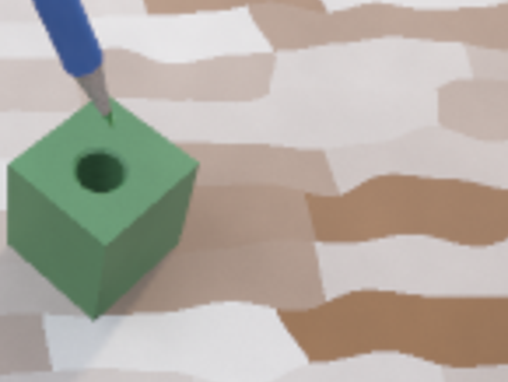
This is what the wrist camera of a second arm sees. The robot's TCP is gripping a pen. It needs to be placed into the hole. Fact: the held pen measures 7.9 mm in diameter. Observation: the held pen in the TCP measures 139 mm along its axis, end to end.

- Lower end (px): (112, 125)
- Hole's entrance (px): (100, 169)
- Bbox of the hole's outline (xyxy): [75, 150, 125, 190]
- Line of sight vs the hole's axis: 37°
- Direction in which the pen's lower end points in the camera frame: [0.34, 0.65, 0.68]
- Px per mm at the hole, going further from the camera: 3.6
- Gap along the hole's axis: 22 mm
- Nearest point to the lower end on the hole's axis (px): (108, 104)
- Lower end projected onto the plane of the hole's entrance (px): (103, 190)

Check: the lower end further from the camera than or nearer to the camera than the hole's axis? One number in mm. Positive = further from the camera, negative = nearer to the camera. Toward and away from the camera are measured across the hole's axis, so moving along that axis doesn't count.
-5

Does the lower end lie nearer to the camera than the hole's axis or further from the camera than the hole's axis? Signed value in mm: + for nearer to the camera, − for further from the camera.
5

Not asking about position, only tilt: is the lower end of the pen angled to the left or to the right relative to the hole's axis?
Right

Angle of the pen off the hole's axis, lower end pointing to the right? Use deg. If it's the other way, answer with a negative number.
21
